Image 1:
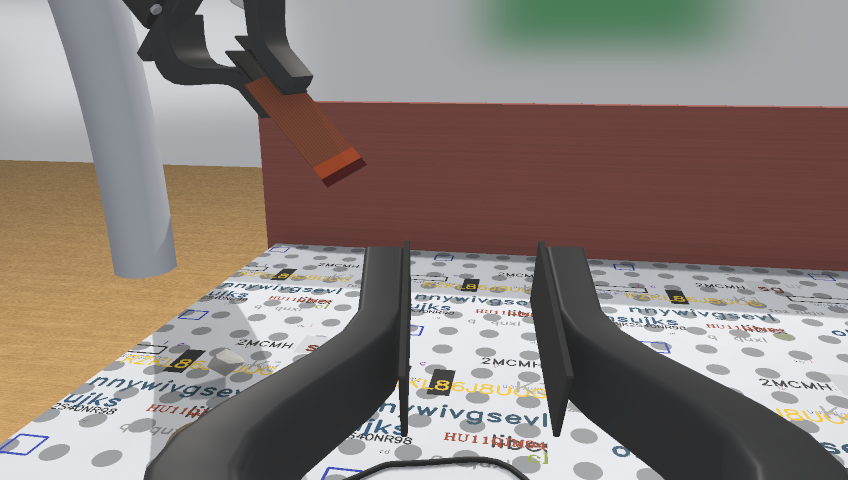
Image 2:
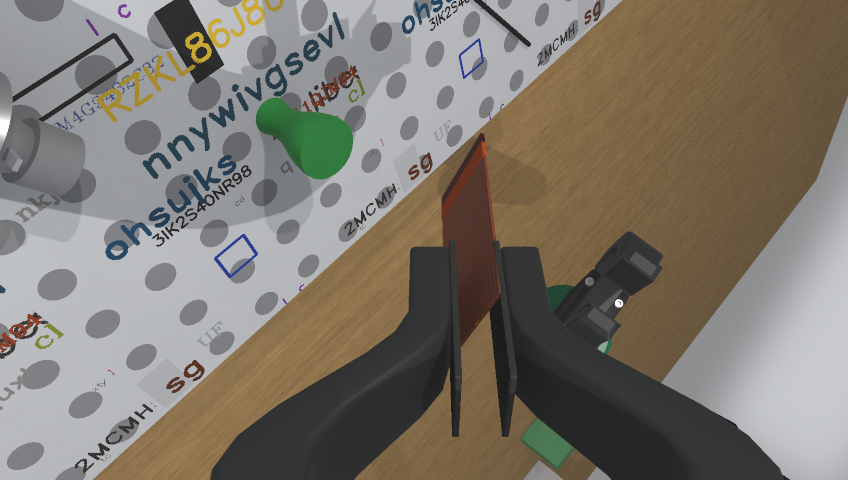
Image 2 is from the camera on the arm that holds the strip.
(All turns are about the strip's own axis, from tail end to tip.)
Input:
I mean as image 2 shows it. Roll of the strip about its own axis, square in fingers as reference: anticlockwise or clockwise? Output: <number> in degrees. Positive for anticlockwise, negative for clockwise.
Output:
-26

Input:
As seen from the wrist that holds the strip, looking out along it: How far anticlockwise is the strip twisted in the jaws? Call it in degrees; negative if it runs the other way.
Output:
-26

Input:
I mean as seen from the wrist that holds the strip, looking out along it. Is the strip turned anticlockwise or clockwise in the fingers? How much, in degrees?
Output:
clockwise, 26°
